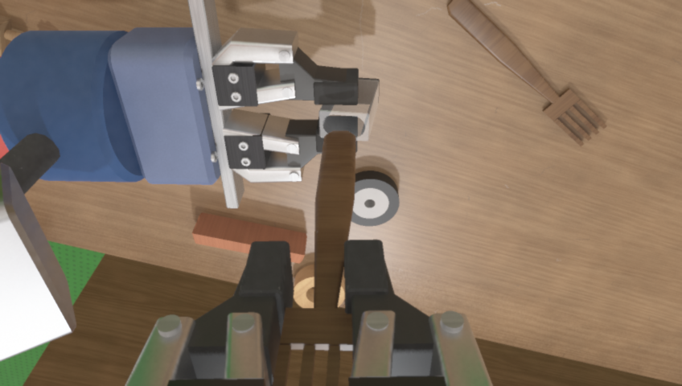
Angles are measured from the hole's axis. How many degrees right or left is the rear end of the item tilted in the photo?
8° right.
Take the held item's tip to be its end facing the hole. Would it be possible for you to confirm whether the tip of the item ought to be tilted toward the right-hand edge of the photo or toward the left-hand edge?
It ought to be tilted toward the right-hand edge.
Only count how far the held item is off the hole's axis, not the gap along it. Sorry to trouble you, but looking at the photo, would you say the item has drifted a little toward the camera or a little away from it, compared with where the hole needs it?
toward
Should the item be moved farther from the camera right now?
Yes
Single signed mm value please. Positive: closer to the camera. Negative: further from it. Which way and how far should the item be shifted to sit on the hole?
-3.7
